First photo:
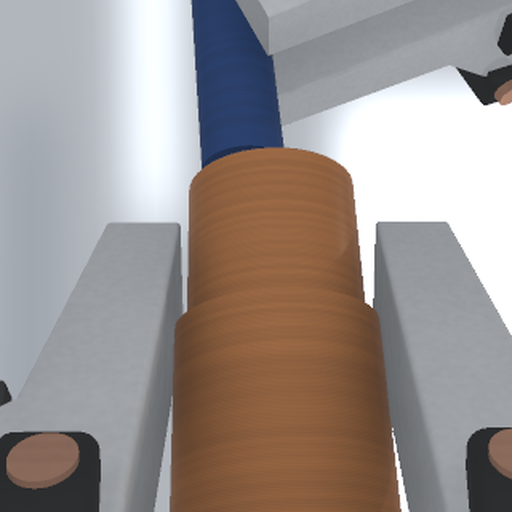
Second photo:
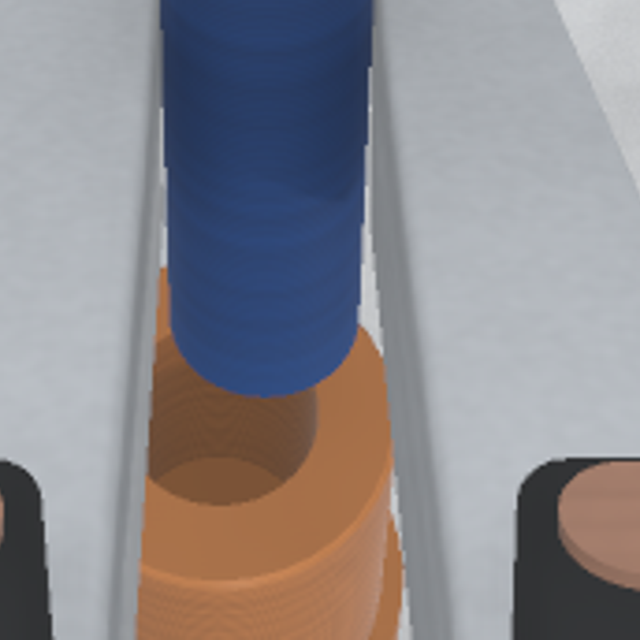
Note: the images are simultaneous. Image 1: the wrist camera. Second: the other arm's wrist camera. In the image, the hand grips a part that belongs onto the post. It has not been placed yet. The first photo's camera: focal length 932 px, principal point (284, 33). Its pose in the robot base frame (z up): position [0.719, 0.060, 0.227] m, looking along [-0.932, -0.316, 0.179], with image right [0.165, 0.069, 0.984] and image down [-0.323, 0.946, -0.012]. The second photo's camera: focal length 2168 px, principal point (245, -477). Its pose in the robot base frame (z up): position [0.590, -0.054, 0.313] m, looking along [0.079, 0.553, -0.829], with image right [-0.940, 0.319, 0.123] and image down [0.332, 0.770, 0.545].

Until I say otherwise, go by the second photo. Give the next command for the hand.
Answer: Swing the part's rear end 3 degrees toward the viewer, pivoting on its leading end. Move the part 2.3 mm to the right and 2.8 mm away from the viewer. Then push it straight on.
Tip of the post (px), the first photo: (244, 167)
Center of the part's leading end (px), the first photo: (271, 188)
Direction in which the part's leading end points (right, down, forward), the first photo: [-0.05, -0.79, 0.61]
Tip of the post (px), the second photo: (264, 312)
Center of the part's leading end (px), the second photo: (220, 410)
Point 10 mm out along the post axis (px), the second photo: (263, 427)
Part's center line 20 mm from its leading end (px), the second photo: (217, 599)
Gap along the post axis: 4.3 mm
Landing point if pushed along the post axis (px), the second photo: (219, 359)
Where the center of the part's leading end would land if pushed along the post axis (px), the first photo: (267, 155)
